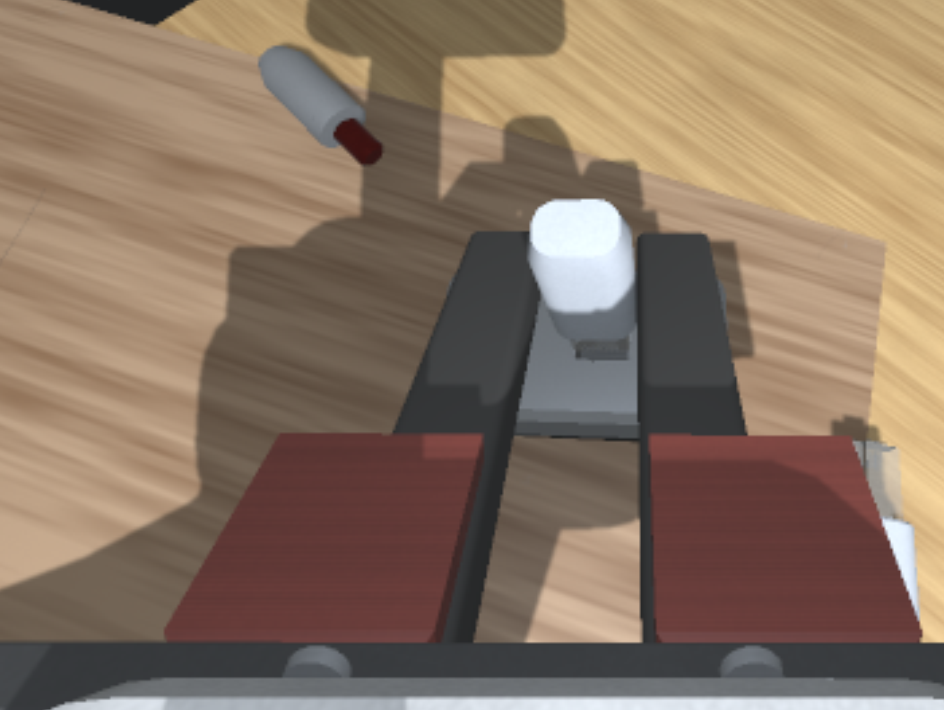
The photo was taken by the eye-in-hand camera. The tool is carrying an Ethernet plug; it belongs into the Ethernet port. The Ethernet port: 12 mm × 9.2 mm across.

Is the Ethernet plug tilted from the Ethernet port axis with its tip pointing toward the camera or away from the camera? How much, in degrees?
toward, 0.4°
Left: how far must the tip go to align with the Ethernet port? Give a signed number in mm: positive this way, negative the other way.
0
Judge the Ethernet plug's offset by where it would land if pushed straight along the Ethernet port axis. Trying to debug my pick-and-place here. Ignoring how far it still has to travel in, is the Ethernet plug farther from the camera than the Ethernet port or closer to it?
Closer
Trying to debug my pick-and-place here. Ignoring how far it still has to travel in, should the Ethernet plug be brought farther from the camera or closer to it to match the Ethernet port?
Farther
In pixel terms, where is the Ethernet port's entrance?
(602, 344)
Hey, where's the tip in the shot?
(601, 335)
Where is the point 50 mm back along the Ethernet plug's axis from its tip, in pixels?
(577, 237)
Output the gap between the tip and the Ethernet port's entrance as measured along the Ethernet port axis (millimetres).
10 mm
